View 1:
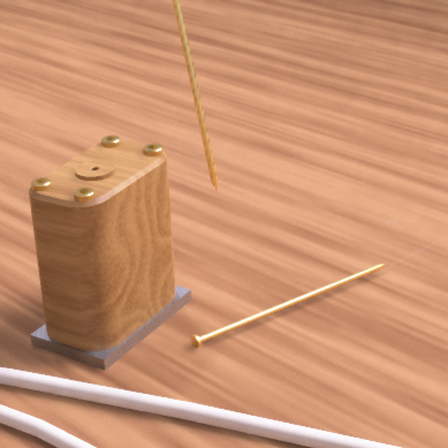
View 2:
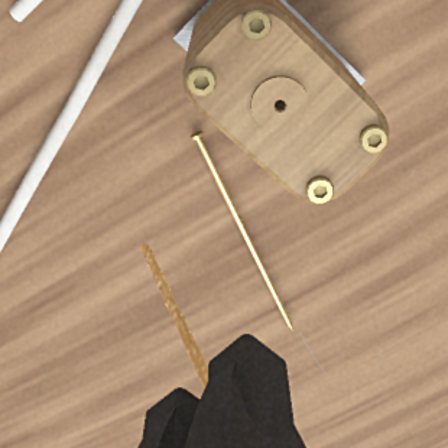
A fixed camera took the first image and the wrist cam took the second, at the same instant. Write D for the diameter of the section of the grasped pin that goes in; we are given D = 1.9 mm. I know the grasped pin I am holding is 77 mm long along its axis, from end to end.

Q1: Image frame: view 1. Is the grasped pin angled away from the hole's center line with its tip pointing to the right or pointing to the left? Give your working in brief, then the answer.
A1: Tip at (216, 190)
50 mm back along its center line: (178, 13)
If it were straight, that would be at (209, 16)
The difference has a component of 28.0 px to the left
At about 3.81 px/mm, that's 28.0 / 3.81 = 7.3 mm
Its rear end leans asin(7.3 / 50) = 8° that way, so its tip points to the right
Answer: Right

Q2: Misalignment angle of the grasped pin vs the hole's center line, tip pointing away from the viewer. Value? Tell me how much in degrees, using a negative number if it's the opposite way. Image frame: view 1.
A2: -15

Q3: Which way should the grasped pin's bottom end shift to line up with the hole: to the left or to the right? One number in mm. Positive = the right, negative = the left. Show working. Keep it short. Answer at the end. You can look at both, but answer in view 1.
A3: Tip at (216, 190), hole at (94, 168)
Gap along the axis ≈ 1.4 mm
Pushed straight in, it lands at (216, 195)
Its miss has a component of 119.8 px to the right
Scale that way ≈ 3.45 px/mm
Offset = 119.8 / 3.45 = 34.7 mm
Answer: -34.7

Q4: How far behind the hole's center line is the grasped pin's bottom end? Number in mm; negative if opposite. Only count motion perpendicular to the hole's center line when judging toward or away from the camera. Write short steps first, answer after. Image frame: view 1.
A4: View 1: tip at (216, 190), hole at (94, 168)
View 2: tip at (143, 243), hole at (280, 105)
Let g be the gap along the axis, d the offset away from view 1's camera, and s the offset to the right in view 1
s ≈ 34.7 mm
In view 1 it looks -9.6 mm out along the axis: 0.92 g + 0.4 d - 0.02 s = -9.6
In view 2 it looks -37.9 mm across the axis (right is positive): 0.9 d - 0.44 s = -37.9
Solving: g = 1.3 mm, d = -25.1 mm
Answer: -25.1
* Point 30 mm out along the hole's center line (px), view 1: (85, 74)
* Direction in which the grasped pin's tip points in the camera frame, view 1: [0.24, 0.94, 0.22]
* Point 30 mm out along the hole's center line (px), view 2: (296, 156)
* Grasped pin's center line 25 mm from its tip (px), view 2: (164, 289)
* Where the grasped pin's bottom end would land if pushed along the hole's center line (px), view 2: (143, 240)
